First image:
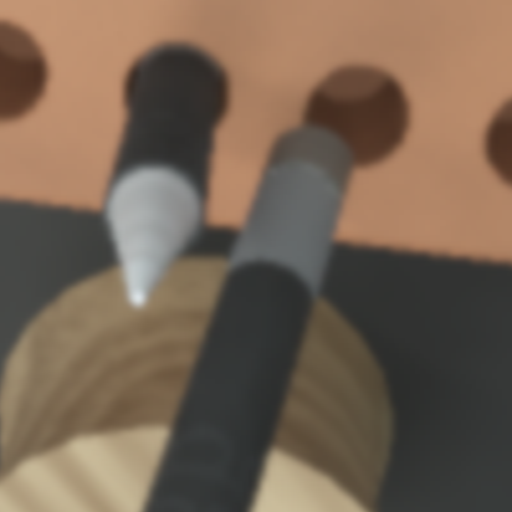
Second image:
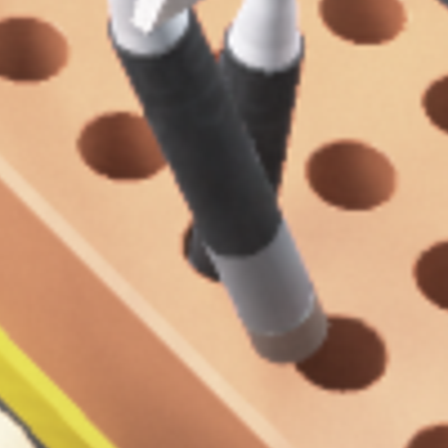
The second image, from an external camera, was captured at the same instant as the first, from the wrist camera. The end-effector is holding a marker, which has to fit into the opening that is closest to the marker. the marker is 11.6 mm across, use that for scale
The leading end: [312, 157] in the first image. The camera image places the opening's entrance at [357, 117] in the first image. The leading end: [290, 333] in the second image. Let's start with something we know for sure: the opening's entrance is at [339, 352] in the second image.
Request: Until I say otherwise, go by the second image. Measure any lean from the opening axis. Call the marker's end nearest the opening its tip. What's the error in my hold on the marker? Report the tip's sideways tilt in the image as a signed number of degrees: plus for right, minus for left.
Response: 19°
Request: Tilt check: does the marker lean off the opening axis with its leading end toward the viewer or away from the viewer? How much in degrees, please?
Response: Away, 9°
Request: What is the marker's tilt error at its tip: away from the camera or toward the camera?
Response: The tip is off by 9° away from the camera.
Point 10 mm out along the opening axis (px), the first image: [360, 141]
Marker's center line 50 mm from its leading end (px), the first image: [227, 419]
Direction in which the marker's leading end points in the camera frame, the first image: [0.26, -0.70, 0.67]
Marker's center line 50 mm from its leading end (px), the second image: [200, 133]
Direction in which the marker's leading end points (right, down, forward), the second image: [0.21, 0.61, 0.76]
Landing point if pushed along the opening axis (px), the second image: [288, 346]
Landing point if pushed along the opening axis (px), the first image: [312, 150]
